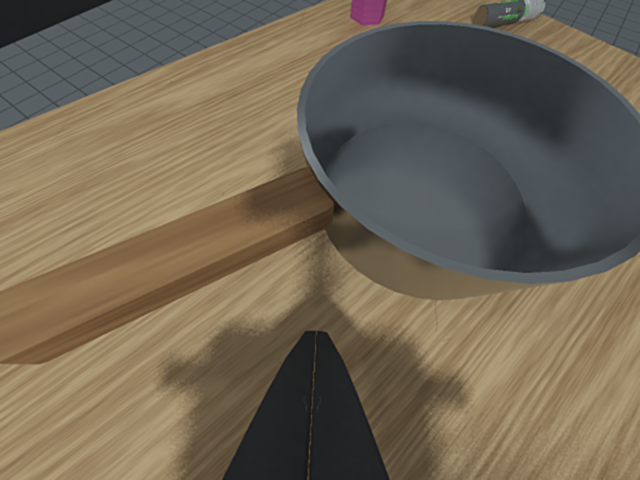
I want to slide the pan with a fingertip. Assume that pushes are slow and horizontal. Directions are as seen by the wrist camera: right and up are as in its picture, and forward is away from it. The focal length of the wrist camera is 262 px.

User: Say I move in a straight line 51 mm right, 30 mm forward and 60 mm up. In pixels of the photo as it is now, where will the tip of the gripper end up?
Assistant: (415, 198)

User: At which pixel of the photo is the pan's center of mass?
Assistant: (425, 177)

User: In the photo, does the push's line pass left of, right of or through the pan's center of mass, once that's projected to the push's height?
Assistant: Through it

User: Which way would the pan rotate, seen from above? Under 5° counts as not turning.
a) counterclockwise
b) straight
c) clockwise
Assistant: b

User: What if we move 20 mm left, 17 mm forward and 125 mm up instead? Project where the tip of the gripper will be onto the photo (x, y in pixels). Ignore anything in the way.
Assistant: (272, 55)

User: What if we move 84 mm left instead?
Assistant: (105, 336)

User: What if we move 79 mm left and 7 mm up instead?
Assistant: (119, 319)

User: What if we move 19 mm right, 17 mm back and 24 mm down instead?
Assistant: (370, 424)

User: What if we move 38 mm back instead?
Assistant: (313, 390)

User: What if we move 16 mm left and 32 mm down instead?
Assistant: (276, 416)
